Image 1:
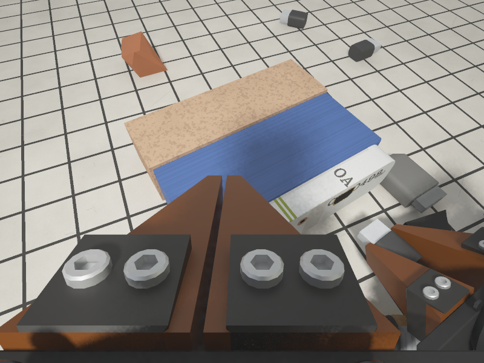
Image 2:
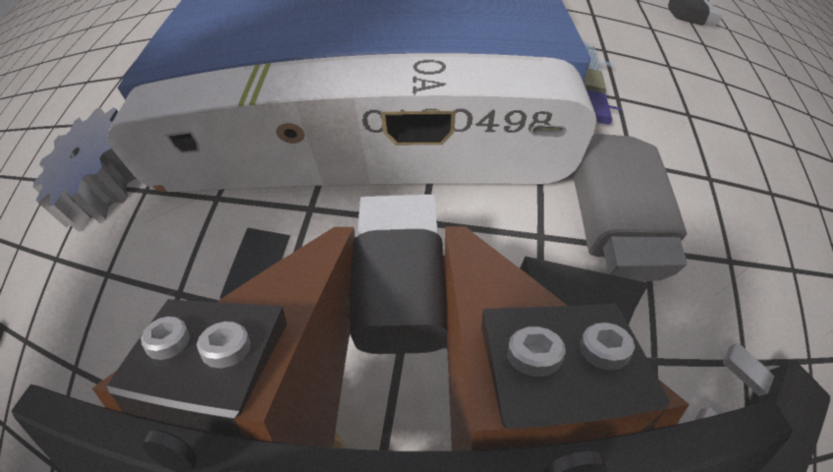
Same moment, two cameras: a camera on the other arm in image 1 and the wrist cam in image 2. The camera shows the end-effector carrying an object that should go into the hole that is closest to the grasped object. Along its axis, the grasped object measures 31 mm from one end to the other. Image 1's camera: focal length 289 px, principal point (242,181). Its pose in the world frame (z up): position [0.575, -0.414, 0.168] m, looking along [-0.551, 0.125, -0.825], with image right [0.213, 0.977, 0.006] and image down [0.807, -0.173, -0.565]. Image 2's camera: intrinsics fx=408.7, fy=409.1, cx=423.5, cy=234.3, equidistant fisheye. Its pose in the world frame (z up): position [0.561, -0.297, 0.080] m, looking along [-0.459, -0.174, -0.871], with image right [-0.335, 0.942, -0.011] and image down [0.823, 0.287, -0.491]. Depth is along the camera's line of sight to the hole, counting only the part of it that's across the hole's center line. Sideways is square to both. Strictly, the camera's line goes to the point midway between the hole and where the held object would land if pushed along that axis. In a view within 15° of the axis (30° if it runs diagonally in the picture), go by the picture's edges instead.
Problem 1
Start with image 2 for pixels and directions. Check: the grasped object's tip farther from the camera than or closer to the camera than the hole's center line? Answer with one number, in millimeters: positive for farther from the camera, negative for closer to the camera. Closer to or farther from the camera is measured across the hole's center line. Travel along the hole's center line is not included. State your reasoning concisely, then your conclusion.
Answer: Image 2: tip at (398,209), hole at (418,128)
Image 1: tip at (365,229), hole at (343,196)
Let g be the gap along the axis, d the offset away from image 2's camera, and s the offset to the right in image 2
s ≈ -4.4 mm
In image 2 it looks 18.3 mm out along the axis: 0.72 g + 0.7 d + 0.02 s = 18.3
In image 1 it looks 23.9 mm out along the axis: 0.97 g + 0.19 d + 0.15 s = 23.9
Solving: g = 25.3 mm, d = 0.3 mm
Final answer: 0.3
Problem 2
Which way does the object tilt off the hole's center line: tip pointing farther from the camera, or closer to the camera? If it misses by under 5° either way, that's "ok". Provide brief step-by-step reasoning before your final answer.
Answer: If it were straight, the object would be seen about 57° from end-on
It's seen about 50° from end-on
Its rear end leans 57 - 50 = 7° closer to the camera, so its tip points farther from the camera
Final answer: Farther
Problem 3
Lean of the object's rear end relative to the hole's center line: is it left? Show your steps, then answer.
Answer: Tip at (398,209)
30 mm back along its center line: (399,333)
If it were straight, that would be at (394,339)
The difference has a component of 5.4 px right
At about 5.22 px/mm, that's 5.4 / 5.22 = 1.0 mm
Its rear end leans asin(1.0 / 30) = 2° that way, so its tip points left
Final answer: No
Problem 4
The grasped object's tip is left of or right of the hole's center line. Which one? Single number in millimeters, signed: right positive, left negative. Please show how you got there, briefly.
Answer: Tip at (398,209), hole at (418,128)
Gap along the axis ≈ 25.2 mm
Pushed straight in, it lands at (401,129)
Its miss has a component of 16.6 px left
Scale that way ≈ 3.81 px/mm
Offset = 16.6 / 3.81 = 4.4 mm
Final answer: -4.4
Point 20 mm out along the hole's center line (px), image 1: (364,219)
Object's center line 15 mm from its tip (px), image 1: (385,246)
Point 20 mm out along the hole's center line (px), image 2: (417,190)
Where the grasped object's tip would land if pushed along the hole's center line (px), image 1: (338,199)
